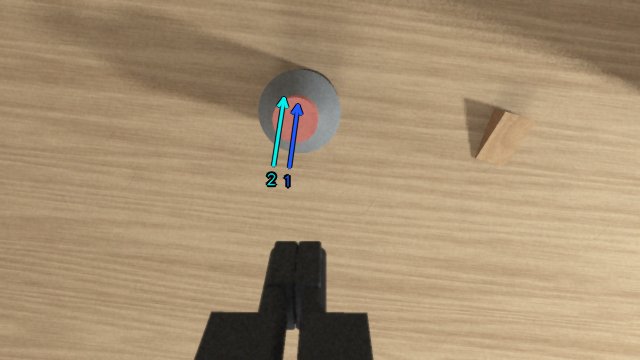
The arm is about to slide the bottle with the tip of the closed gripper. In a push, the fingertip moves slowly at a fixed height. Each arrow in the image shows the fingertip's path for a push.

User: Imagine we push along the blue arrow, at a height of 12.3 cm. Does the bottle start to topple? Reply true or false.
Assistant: true
